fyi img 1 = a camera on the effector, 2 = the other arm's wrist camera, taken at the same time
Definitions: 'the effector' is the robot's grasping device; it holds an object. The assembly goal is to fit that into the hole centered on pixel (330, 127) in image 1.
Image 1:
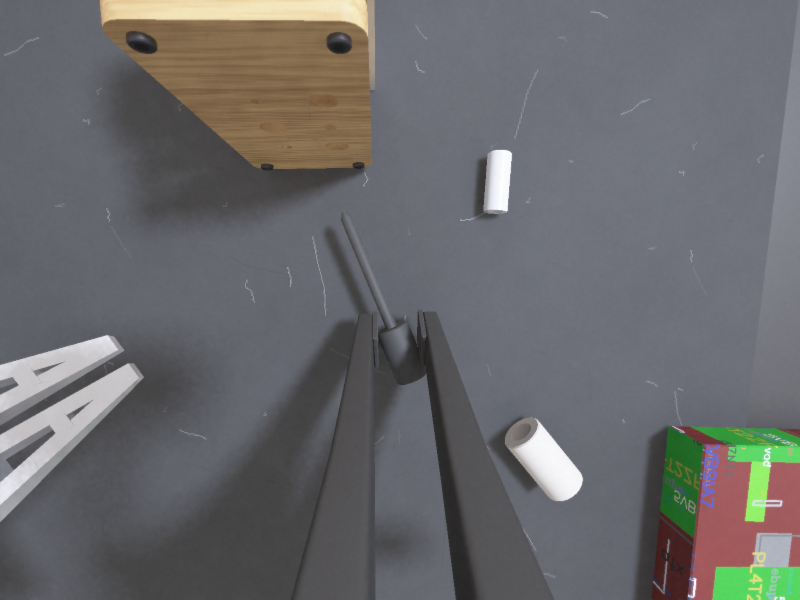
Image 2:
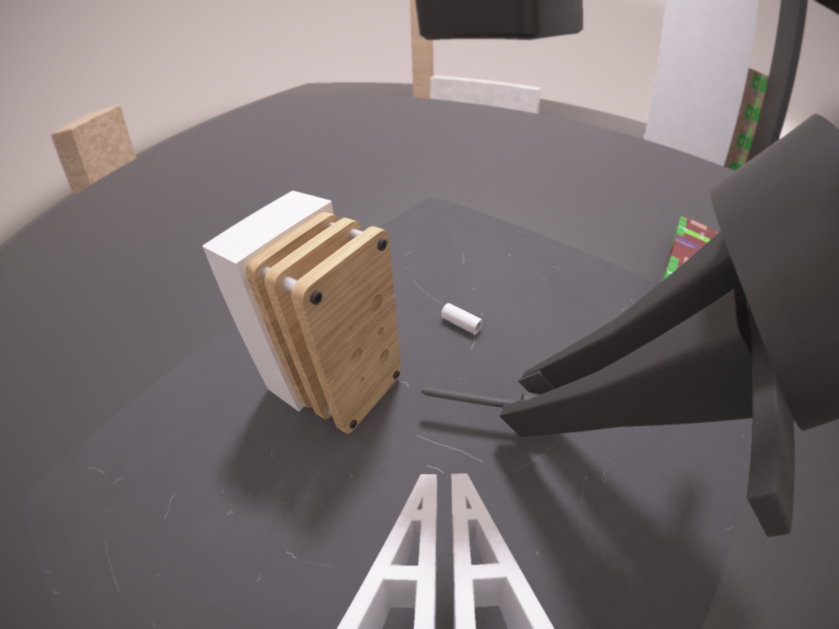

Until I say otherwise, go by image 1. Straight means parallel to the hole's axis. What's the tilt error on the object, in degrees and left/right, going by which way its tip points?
20° left
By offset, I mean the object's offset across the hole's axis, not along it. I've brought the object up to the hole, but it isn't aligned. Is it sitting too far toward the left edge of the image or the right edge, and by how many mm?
The right edge, 3 mm
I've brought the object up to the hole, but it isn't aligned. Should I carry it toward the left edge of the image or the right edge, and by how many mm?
The left edge, 3 mm
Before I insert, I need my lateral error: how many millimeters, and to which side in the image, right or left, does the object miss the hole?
3 mm, right
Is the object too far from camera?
Yes
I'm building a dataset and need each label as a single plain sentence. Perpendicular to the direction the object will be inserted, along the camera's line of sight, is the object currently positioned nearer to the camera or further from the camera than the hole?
It is positioned further from the camera.
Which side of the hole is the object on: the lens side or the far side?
the far side
